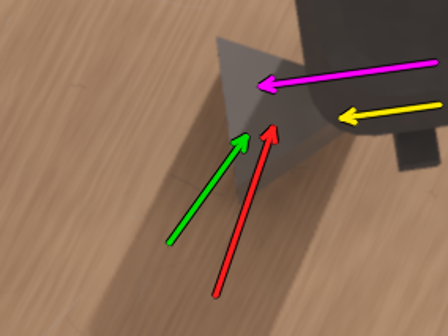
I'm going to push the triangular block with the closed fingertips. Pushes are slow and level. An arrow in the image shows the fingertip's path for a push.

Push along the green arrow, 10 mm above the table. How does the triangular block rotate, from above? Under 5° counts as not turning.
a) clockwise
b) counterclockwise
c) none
c
